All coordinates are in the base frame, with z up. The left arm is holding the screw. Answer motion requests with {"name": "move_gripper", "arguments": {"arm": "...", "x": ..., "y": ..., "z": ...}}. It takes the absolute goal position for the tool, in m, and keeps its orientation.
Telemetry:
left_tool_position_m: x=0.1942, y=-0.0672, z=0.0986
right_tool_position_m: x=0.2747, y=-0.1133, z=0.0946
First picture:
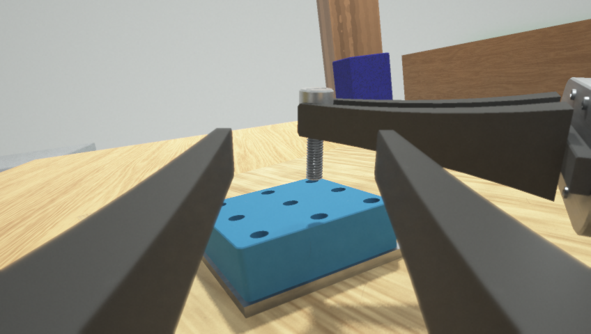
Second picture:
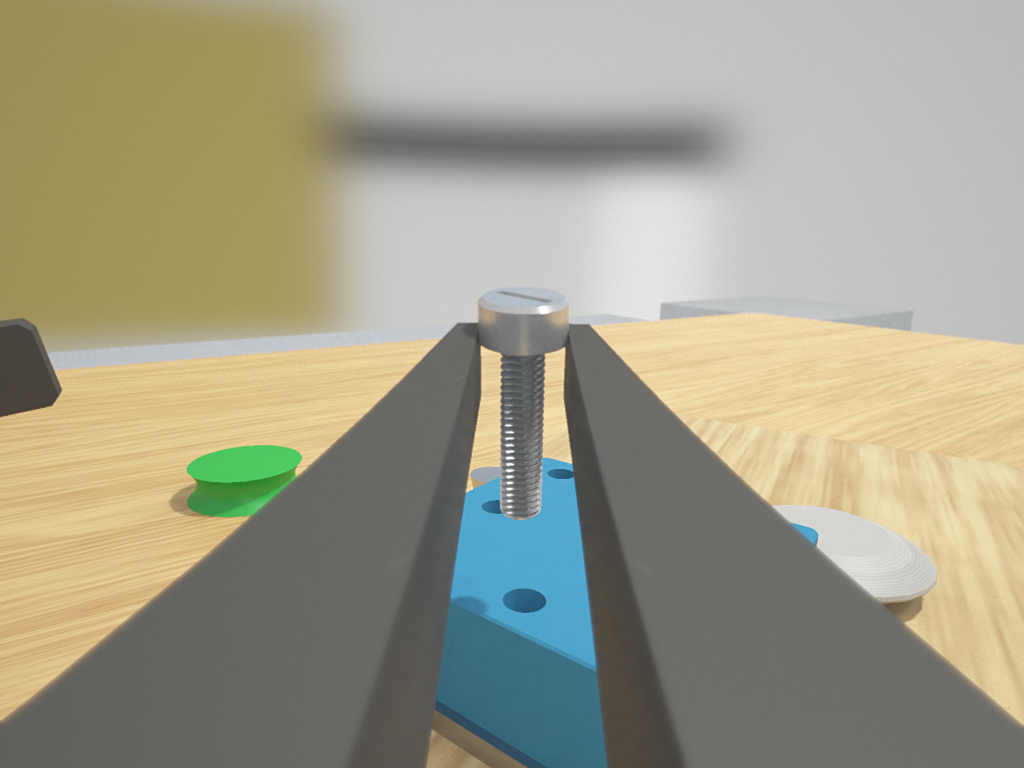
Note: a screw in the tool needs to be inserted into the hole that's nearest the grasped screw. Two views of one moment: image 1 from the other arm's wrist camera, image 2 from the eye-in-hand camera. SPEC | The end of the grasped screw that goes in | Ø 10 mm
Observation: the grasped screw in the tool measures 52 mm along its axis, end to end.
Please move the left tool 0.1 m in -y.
{"name": "move_gripper", "arguments": {"arm": "left", "x": 0.1942, "y": -0.1672, "z": 0.0986}}
